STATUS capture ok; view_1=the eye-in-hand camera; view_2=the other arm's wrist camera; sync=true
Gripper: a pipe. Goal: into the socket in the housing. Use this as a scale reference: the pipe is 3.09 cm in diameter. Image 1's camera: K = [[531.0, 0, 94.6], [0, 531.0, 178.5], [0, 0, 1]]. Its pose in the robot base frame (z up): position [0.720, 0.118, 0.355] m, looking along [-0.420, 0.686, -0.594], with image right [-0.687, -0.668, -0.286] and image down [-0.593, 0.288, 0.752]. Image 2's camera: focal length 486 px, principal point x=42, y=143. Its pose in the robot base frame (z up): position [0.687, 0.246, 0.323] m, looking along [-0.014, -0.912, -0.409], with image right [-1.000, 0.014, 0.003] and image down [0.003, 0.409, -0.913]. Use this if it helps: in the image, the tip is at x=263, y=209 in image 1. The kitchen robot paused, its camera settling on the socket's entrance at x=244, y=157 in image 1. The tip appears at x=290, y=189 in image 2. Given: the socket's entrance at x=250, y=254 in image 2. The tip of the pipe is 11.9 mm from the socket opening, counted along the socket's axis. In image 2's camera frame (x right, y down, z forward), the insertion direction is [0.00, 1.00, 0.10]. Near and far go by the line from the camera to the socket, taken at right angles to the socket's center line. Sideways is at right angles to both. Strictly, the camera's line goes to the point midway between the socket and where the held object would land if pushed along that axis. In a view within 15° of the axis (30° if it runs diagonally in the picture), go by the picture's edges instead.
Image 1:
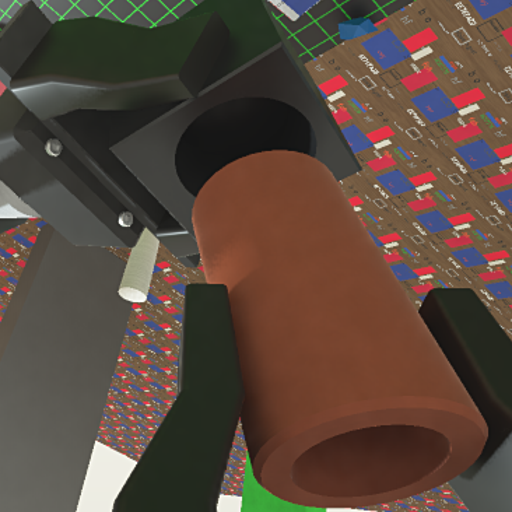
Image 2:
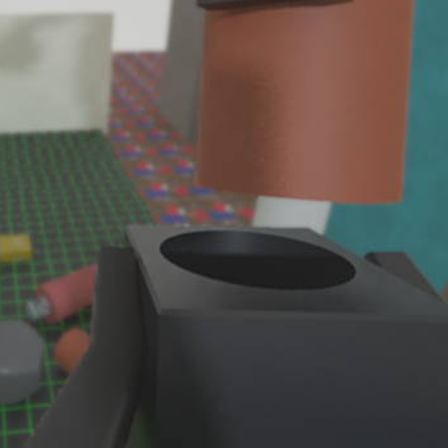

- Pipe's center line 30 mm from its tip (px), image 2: x=299, y=12
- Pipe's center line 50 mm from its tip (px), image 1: x=360, y=443
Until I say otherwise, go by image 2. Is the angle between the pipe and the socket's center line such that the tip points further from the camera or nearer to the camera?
Nearer
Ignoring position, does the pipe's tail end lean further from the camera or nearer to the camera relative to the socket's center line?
Further
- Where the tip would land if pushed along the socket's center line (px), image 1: x=254, y=175
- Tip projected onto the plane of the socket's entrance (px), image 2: x=286, y=256
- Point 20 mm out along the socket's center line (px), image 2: x=255, y=141
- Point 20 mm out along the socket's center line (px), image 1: x=260, y=217
